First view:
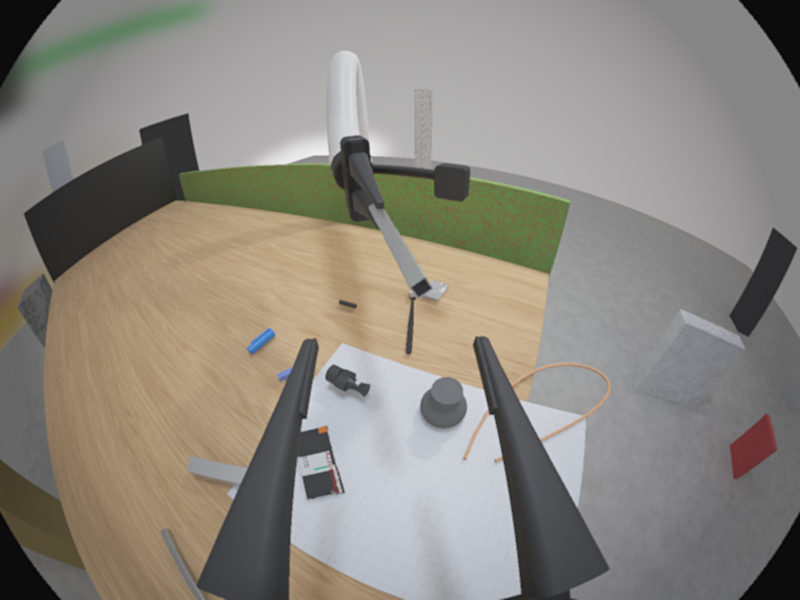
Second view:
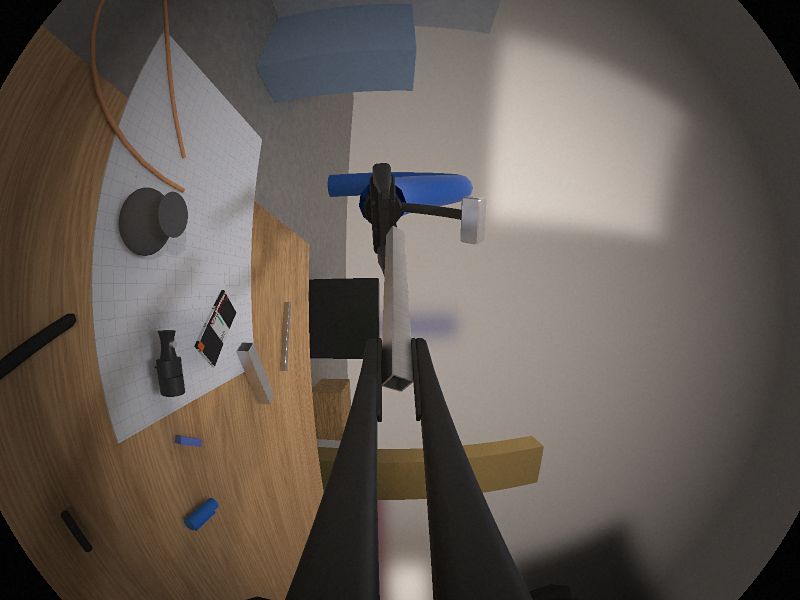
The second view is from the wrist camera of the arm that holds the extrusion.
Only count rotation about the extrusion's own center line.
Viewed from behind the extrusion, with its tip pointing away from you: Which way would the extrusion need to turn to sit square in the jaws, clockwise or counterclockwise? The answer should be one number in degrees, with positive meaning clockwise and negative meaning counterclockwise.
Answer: -30
